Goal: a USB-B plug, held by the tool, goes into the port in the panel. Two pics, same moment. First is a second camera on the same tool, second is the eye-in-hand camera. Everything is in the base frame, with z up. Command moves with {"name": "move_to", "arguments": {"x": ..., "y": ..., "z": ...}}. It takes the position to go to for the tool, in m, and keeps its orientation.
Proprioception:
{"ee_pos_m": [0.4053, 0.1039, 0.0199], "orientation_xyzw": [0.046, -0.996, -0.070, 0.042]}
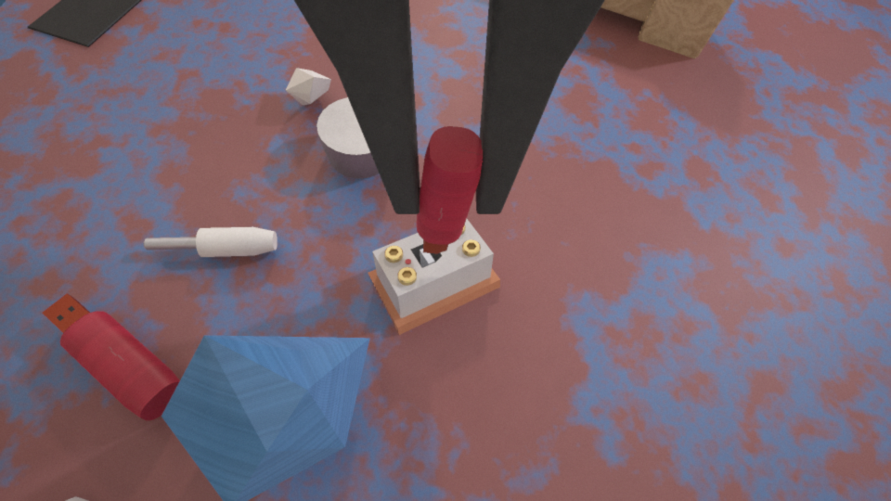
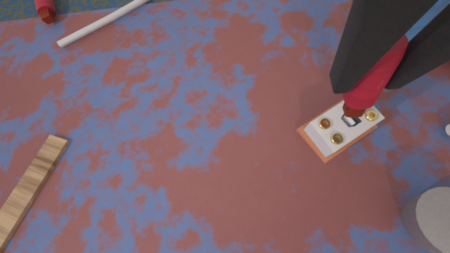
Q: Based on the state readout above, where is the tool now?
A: [0.4053, 0.1039, 0.0199]
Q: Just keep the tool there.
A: {"name": "move_to", "arguments": {"x": 0.4053, "y": 0.1039, "z": 0.0199}}
